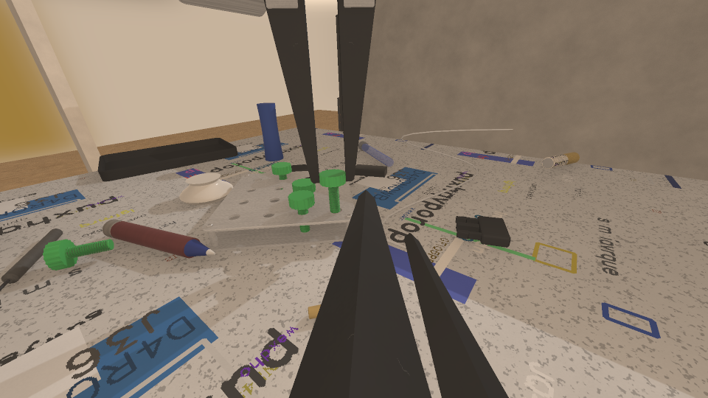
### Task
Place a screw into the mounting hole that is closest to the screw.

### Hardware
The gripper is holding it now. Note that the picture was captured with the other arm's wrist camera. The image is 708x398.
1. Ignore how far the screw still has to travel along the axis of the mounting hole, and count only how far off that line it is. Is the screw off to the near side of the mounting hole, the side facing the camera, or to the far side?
near

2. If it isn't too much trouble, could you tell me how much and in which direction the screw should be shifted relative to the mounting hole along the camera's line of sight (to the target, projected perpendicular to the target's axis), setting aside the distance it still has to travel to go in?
2.7 mm away from the camera

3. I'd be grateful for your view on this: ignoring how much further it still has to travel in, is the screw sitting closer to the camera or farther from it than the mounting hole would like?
closer
